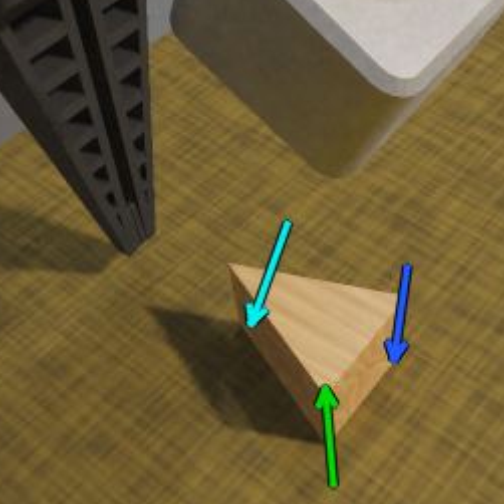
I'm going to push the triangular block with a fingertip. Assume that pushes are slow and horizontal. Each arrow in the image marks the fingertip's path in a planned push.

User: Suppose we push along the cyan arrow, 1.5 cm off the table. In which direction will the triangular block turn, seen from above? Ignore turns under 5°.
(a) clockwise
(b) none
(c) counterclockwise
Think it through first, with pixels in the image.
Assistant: The push goes from (287, 223) to (251, 323).
In the image, it goes mostly down.
The center of mass is at (320, 345).
The push's line passes left of the center of mass.
Pushing down, left of the center of mass, turns it counterclockwise.
Answer: c
